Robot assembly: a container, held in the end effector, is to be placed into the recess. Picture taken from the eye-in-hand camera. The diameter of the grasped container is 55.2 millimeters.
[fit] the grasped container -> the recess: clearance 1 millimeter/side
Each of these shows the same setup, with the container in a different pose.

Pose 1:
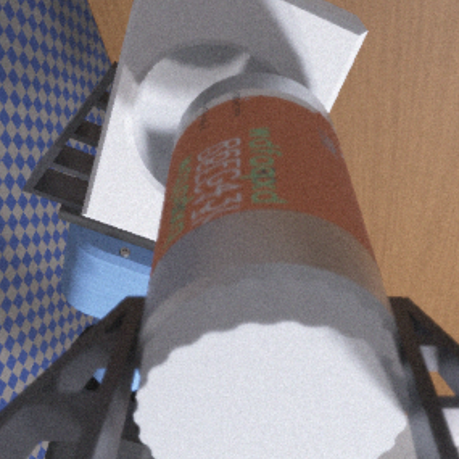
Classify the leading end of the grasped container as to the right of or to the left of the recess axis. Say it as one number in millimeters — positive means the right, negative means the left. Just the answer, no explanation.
+16
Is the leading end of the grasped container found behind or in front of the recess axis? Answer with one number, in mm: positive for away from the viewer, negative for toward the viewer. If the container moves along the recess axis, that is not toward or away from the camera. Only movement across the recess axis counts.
+1
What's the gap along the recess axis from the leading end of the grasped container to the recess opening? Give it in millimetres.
10 mm

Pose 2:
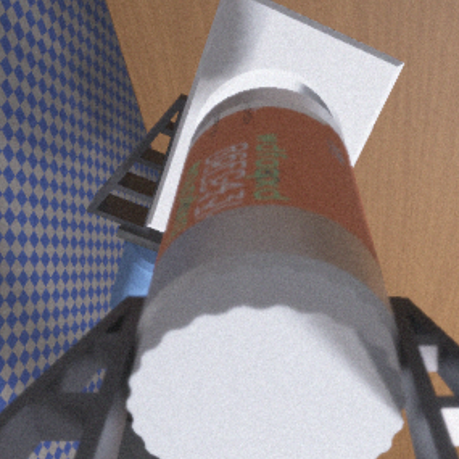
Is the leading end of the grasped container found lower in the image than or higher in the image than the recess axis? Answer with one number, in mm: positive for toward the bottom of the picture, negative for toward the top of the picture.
-3
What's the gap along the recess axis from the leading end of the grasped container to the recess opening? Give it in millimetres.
Hard to tell from nearly end-on: about 20 to 44 mm. A look from the side would settle it.
